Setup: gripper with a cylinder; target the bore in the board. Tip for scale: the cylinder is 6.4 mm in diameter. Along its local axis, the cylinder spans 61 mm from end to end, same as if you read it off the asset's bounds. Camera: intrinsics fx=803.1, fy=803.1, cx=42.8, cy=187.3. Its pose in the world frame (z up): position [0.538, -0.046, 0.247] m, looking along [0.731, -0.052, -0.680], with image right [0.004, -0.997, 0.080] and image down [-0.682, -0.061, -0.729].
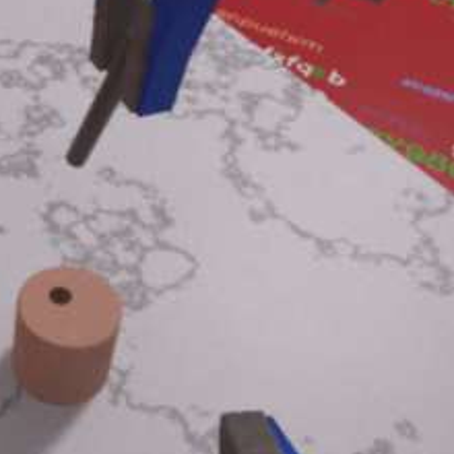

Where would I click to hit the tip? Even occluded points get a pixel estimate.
(75, 159)
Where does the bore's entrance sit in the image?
(60, 295)
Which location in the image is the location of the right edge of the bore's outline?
(71, 297)
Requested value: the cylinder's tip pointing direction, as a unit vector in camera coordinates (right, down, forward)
[-0.21, 0.43, 0.88]
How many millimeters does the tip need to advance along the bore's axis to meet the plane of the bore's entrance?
59 mm
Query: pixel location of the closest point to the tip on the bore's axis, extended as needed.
(79, 167)
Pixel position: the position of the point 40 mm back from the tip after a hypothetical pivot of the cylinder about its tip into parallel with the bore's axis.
(92, 43)
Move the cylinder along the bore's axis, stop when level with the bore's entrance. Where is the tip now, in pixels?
(57, 287)
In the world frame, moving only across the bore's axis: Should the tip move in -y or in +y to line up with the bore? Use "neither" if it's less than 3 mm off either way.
neither
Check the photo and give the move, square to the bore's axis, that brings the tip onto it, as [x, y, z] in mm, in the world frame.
[-3.5, -1.0, 0.0]
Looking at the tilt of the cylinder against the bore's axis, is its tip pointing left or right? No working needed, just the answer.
Left
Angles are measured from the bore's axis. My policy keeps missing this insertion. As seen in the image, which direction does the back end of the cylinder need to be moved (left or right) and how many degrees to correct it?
Left, 10 degrees
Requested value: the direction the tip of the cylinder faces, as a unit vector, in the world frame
[0.34, 0.14, -0.93]
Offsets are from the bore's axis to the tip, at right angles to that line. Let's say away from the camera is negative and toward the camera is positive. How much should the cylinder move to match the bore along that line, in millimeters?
+3 mm
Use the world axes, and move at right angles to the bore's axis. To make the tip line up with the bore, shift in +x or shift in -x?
-x
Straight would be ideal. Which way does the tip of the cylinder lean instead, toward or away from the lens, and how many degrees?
Away from the lens, 19°
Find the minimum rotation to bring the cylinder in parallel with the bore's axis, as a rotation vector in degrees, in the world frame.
[-8, 20, 0]
